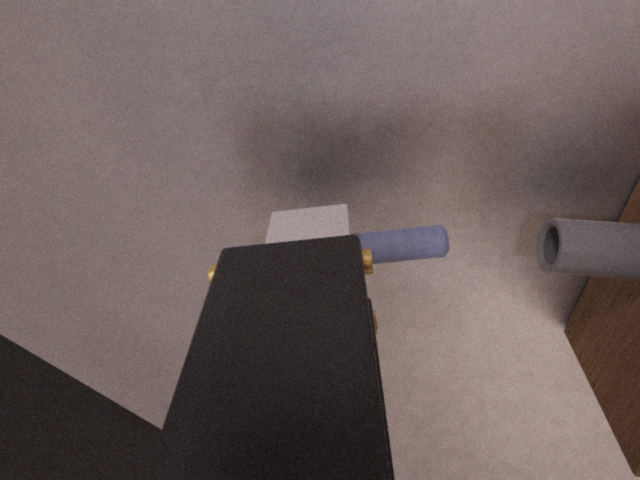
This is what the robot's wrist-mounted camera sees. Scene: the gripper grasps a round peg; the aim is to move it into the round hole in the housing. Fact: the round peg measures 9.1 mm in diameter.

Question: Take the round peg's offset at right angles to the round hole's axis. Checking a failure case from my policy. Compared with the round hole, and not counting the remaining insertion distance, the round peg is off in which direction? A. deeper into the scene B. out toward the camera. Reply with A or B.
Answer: B
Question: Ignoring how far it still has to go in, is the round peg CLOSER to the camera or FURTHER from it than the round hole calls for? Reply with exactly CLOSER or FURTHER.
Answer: CLOSER
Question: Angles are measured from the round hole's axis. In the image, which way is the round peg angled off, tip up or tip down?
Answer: Tip up
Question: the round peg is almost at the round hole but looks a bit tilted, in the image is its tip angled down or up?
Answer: its tip is angled up.
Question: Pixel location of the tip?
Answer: [446, 240]
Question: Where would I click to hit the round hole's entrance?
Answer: [548, 245]
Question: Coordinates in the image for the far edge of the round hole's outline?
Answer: [539, 244]
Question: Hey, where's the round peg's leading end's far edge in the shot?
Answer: [443, 240]
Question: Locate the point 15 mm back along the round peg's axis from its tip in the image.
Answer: [392, 245]
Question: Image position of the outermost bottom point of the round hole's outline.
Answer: [546, 264]
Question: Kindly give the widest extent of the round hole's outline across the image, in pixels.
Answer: 38
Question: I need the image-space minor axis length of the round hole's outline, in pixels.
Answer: 18
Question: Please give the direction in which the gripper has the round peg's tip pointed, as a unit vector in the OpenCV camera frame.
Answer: [0.99, -0.10, -0.08]
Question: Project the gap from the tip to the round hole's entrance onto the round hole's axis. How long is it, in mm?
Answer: 27.9 mm
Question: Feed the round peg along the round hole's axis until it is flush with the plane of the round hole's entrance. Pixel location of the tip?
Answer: [549, 247]
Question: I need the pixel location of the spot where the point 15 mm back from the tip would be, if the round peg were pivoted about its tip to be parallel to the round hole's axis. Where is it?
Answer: [392, 236]
